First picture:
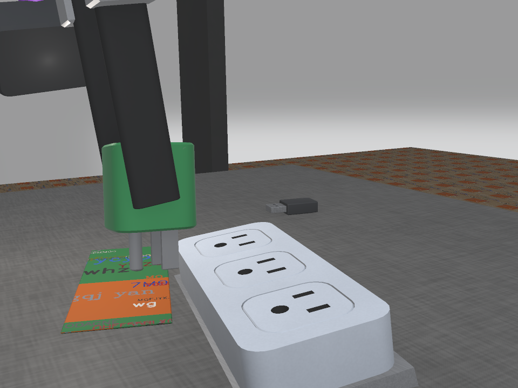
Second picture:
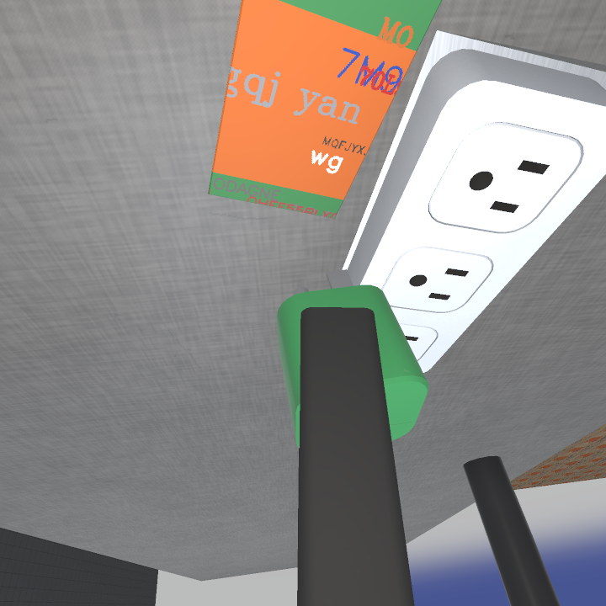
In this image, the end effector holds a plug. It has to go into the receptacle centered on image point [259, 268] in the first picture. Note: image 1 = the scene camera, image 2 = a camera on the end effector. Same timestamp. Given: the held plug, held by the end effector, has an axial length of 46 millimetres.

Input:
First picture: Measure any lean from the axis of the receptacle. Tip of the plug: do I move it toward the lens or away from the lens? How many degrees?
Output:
Away from the lens, 10°

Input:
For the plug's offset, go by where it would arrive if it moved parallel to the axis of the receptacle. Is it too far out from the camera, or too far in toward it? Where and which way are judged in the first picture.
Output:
Too far in toward the camera, 6.7 mm.

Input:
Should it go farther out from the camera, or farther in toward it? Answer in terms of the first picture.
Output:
Farther out from the camera, 6.7 mm.

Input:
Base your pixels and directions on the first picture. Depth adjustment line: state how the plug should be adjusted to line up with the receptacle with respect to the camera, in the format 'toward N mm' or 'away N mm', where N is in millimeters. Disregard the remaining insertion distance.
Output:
away 6.7 mm

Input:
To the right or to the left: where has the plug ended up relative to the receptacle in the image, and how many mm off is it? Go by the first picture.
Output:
To the left, 40.6 mm

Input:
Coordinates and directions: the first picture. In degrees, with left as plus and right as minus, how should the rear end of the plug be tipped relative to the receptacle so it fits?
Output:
+8°

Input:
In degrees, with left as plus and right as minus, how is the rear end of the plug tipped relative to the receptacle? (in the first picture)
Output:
-8°

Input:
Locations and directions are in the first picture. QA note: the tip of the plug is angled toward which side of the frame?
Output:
Left
